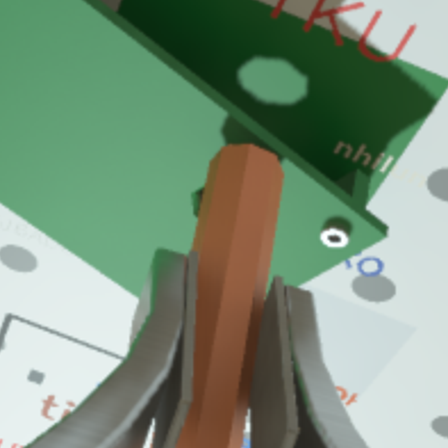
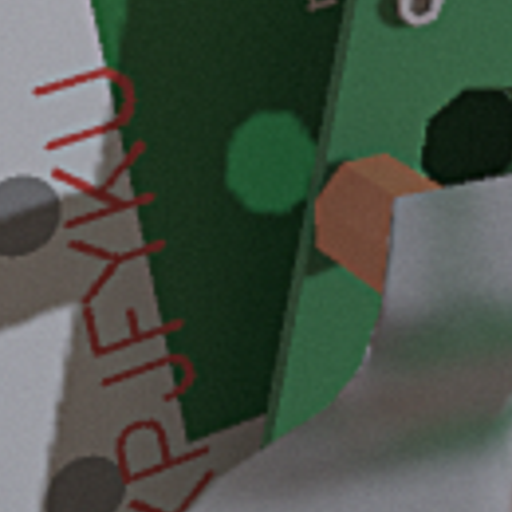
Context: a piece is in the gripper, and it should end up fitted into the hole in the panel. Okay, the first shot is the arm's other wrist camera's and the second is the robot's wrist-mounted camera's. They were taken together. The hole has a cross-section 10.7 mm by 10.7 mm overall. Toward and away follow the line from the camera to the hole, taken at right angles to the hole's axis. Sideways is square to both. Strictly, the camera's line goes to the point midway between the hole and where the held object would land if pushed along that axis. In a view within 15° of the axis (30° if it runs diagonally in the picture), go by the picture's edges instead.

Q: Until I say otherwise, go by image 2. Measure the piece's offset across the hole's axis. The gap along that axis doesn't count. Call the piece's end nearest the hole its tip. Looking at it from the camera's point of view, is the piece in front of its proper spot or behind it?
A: front
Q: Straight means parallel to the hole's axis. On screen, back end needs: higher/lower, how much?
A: Lower, 6°
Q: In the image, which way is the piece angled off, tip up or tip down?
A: Tip down
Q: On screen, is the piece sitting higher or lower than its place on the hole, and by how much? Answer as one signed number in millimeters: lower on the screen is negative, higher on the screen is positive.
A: -11 mm
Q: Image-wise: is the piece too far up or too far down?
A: Too far down
